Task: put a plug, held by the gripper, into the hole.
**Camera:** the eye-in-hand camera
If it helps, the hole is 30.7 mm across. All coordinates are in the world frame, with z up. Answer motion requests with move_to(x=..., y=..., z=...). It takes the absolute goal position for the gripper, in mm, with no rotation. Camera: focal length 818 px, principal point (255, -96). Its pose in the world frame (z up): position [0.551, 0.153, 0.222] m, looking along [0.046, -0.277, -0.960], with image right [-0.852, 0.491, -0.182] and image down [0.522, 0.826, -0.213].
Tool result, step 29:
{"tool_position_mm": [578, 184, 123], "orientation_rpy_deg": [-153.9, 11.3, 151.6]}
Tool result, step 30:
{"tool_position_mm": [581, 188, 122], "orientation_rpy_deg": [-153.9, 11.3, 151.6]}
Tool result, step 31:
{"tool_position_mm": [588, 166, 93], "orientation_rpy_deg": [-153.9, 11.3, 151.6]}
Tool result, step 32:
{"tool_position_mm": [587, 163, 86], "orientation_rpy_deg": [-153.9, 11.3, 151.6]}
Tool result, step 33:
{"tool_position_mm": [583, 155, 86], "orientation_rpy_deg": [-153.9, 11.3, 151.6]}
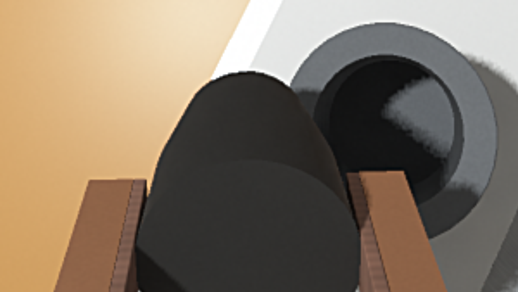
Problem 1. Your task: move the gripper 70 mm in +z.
move_to(x=583, y=155, z=156)
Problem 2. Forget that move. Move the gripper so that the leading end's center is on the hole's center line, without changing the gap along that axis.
move_to(x=562, y=169, z=86)
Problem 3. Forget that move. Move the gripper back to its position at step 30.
move_to(x=581, y=188, z=122)
